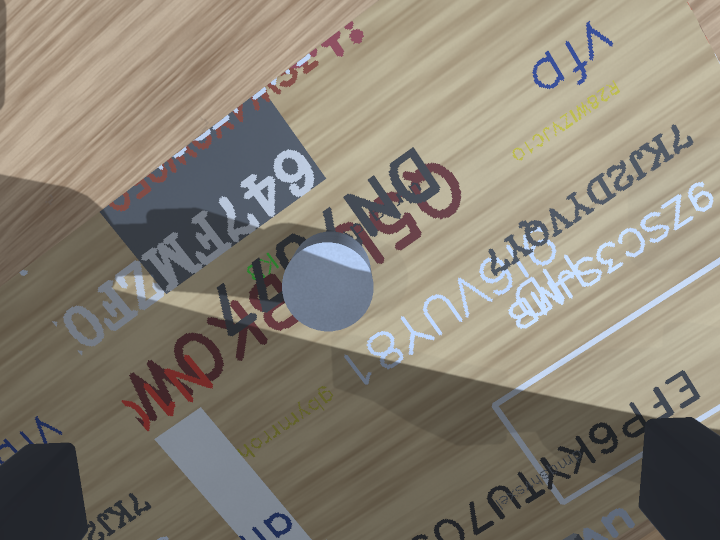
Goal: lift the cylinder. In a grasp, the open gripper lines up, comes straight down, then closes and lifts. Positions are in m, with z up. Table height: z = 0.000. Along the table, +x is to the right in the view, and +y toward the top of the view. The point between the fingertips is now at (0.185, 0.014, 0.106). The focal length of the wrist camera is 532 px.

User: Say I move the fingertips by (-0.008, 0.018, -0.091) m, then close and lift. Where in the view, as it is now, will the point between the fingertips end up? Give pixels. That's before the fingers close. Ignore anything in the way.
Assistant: (335, 279)

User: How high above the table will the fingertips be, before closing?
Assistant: 0.015 m

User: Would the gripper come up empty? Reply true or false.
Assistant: false
